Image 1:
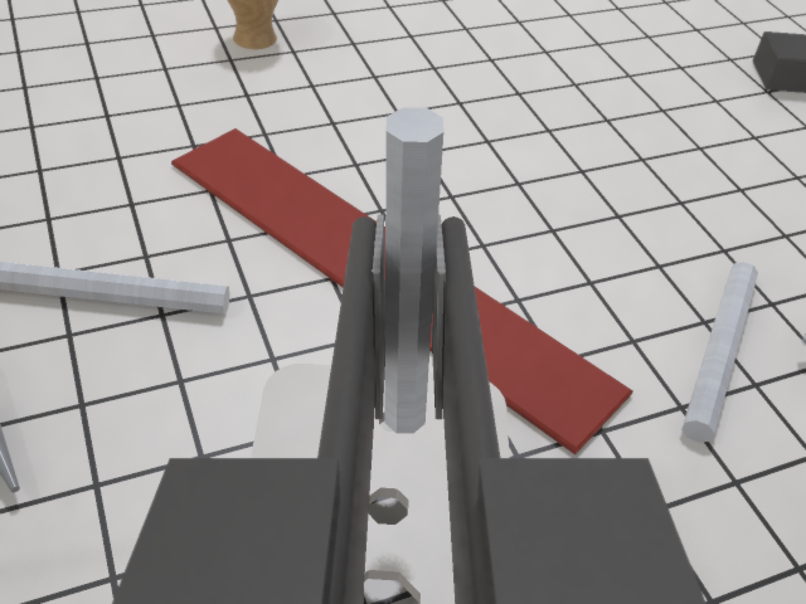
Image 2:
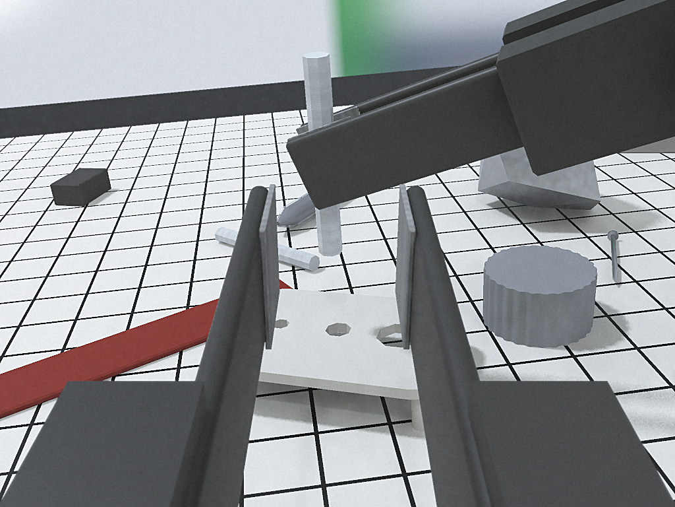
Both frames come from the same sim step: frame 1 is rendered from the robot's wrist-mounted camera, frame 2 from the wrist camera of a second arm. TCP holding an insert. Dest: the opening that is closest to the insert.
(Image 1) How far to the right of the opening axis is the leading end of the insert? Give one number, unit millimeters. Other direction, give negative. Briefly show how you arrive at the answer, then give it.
Lower end at x=404, y=416, opening at x=387, y=505
Gap along the axis ≈ 28.0 mm
Pushed straight in, it lands at x=394, y=502
Its miss has a component of 6.0 px to the right
Scale that way ≈ 5.13 px/mm
Offset = 6.0 / 5.13 = 1.2 mm
Answer: 1.2
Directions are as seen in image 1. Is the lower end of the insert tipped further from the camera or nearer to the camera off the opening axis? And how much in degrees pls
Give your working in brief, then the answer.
Lower end at x=404, y=416
50 mm back along its center line: x=412, y=195
If it were straight, that would be at x=433, y=191
The difference has a component of 6.2 px nearer to the camera
At about 4.79 px/mm, that's 6.2 / 4.79 = 1.3 mm
Its upper end leans asin(1.3 / 50) = 1° that way, so its lower end points further from the camera
Answer: 1 degree further
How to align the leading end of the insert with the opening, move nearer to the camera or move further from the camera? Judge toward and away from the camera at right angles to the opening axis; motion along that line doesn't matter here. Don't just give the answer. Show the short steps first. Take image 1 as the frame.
Image 1: lower end at x=404, y=416, opening at x=387, y=505
Image 2: lower end at x=330, y=251, opening at x=338, y=329
Let g be the gap along the axis, d the offset away from image 1's camera, and s the offset to the right in image 1
s ≈ 1.2 mm
In image 1 it looks 15.3 mm out along the axis: 0.52 g + 0.86 d - 0.01 s = 15.3
In image 2 it looks 24.7 mm out along the axis: 0.86 g + 0.2 d + 0.48 s = 24.7
Solving: g = 27.8 mm, d = 1.0 mm
Answer: nearer
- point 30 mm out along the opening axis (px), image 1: x=398, y=413
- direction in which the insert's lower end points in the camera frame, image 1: [-0.02, 0.68, 0.73]
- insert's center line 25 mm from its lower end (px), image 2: x=325, y=177
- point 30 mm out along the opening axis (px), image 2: x=331, y=247
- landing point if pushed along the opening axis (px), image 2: x=336, y=327
